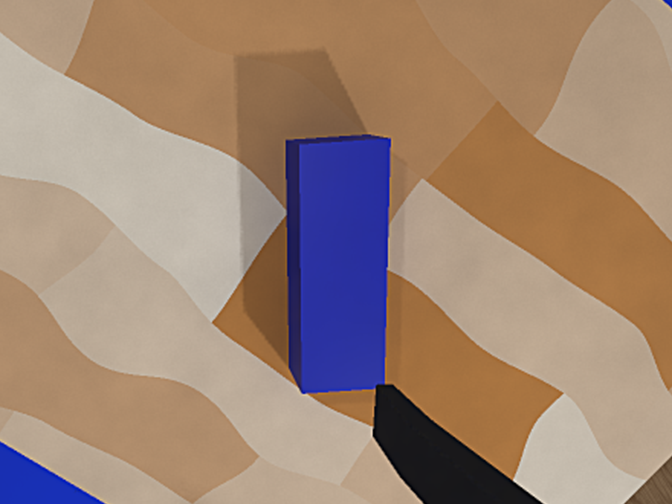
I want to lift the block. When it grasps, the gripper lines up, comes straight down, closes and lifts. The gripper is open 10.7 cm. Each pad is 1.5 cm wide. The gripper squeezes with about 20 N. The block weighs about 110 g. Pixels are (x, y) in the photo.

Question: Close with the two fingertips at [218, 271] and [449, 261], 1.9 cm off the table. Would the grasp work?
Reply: Yes.
